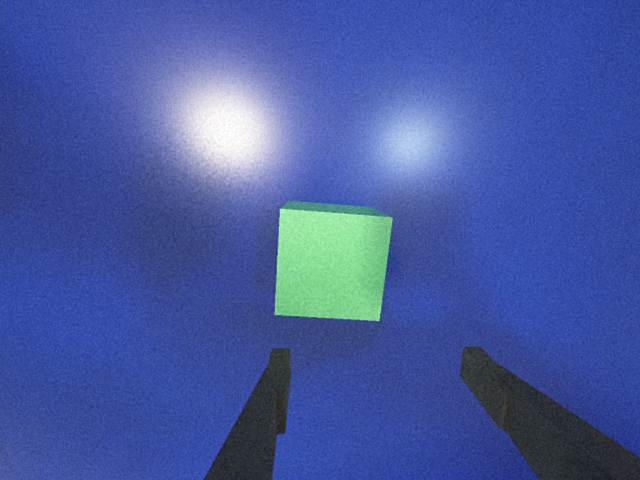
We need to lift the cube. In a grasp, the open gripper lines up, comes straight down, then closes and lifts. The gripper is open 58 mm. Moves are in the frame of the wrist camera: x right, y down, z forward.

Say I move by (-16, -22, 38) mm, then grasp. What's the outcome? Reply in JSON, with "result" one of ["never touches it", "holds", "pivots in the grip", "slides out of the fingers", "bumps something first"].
{"result": "holds"}

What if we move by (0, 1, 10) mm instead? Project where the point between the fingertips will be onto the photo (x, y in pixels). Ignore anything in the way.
(371, 353)

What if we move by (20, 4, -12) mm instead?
(451, 391)

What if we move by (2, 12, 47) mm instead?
(362, 348)

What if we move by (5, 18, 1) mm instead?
(389, 413)
